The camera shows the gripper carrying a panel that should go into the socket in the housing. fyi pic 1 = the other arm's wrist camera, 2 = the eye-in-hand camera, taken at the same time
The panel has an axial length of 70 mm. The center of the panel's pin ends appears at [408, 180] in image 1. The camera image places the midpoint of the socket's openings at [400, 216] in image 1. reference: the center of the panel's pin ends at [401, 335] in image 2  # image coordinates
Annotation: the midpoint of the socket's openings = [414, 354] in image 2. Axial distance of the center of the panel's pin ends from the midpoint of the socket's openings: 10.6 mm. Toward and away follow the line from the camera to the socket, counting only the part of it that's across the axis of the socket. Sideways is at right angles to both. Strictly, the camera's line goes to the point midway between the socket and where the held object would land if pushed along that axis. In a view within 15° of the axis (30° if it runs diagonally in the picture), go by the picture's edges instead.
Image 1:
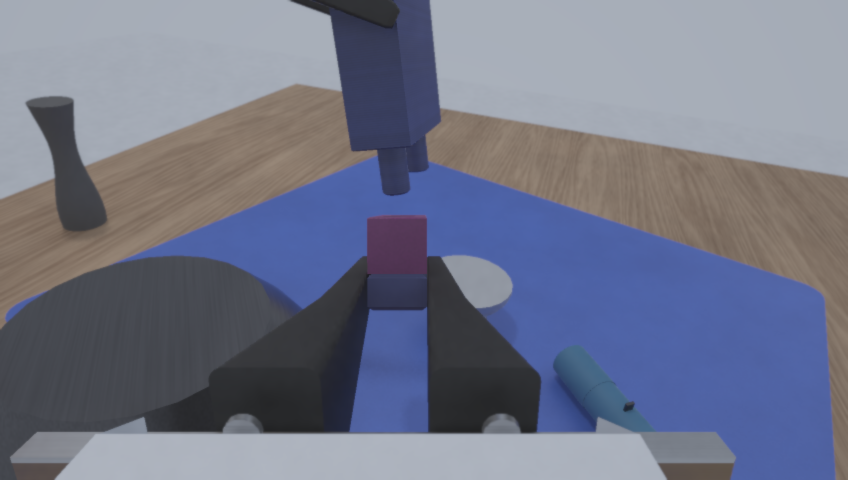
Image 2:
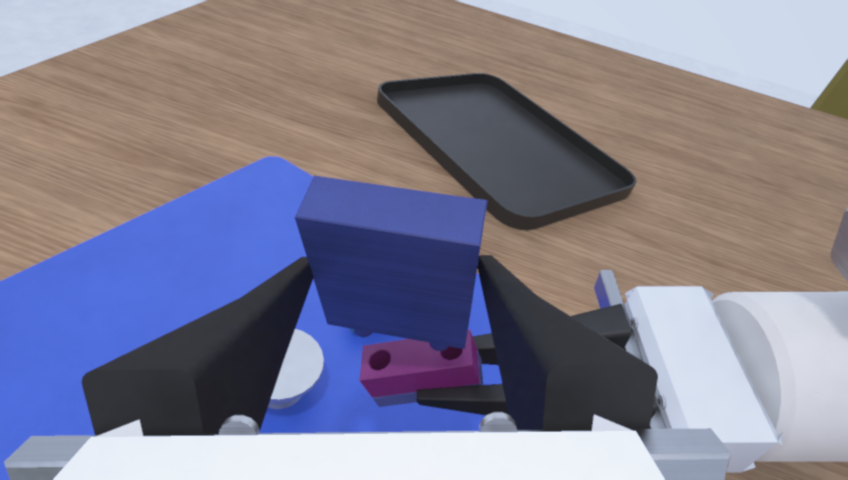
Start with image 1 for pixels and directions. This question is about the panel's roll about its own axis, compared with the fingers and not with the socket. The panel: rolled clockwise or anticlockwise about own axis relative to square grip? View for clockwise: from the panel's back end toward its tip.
Clockwise
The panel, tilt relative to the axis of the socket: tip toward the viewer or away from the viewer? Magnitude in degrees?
15° away
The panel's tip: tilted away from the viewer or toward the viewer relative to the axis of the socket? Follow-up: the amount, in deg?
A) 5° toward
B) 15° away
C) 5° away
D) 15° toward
B
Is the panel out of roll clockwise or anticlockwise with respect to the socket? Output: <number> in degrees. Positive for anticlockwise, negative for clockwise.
-12
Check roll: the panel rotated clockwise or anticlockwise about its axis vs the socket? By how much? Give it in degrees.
12° clockwise
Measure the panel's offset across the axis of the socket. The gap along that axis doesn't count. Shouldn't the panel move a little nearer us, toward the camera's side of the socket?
Yes
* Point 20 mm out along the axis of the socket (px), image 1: [400, 147]
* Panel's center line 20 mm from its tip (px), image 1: [399, 112]
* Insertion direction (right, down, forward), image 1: [0.00, 1.00, 0.06]
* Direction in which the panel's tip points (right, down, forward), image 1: [0.11, 0.94, 0.33]
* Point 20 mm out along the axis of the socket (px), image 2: [398, 324]
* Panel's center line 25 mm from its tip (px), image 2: [398, 299]
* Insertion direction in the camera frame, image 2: [0.27, 0.67, 0.69]
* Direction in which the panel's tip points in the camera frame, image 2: [0.00, 0.62, 0.79]
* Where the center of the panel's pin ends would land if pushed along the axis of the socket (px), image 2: [409, 350]
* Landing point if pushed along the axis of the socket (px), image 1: [408, 215]
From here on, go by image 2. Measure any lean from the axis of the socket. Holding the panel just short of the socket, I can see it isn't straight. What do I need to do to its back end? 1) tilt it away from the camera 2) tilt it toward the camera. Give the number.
1
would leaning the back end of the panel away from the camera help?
yes
